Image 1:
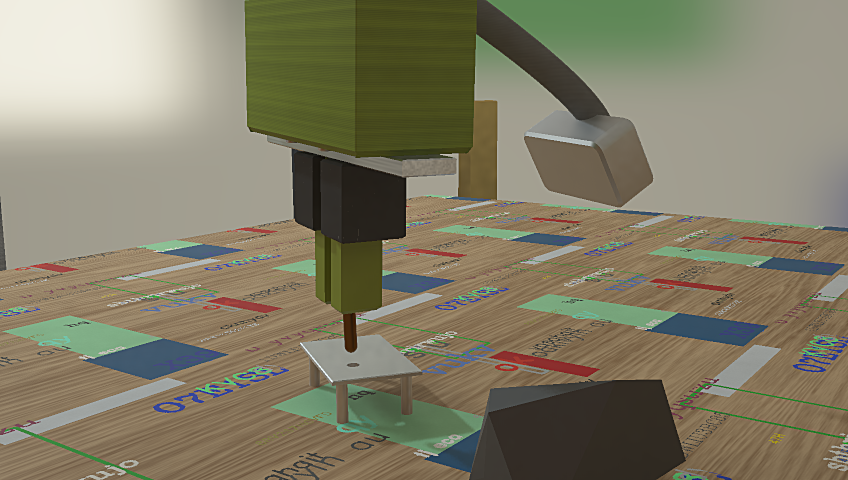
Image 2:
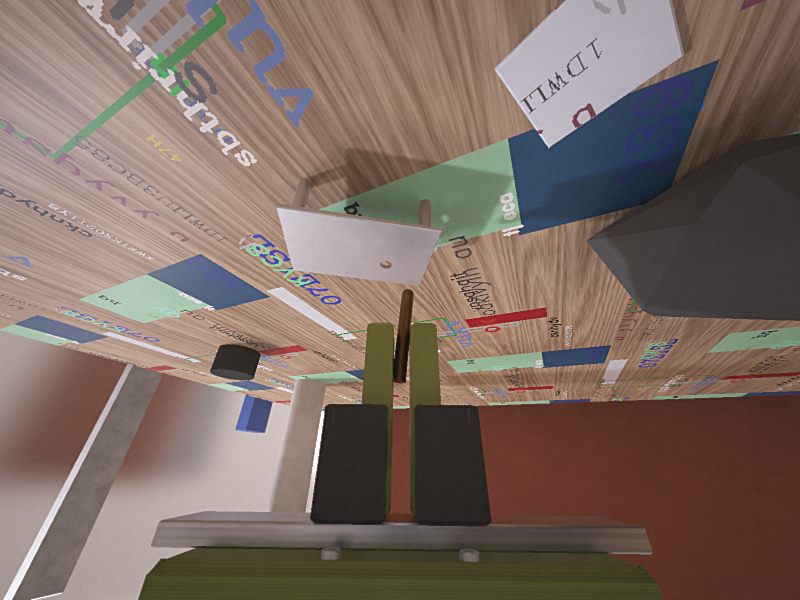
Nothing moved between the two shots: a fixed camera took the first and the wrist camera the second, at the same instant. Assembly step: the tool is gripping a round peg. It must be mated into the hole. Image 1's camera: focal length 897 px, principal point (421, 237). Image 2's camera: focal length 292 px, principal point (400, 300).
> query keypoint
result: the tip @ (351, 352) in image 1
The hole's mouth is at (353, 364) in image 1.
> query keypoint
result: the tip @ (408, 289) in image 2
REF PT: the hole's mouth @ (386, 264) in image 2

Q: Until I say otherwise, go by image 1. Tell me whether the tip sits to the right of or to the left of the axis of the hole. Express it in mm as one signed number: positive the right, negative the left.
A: -1
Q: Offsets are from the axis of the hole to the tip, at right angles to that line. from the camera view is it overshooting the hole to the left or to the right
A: to the left
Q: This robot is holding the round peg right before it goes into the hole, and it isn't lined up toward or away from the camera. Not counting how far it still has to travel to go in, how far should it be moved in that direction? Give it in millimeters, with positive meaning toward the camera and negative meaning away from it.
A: -12 mm
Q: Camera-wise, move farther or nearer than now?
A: Farther
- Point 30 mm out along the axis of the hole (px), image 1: (351, 298)
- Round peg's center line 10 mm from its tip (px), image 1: (350, 329)
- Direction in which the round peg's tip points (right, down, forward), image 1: [0.04, 0.99, 0.13]
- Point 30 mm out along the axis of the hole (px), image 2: (380, 325)
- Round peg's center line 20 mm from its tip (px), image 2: (404, 330)
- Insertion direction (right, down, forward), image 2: [0.05, -0.87, 0.50]
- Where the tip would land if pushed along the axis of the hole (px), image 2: (409, 272)
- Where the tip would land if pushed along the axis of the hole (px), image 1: (351, 373)
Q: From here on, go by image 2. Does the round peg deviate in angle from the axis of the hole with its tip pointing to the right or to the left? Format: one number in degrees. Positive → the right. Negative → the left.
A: 3
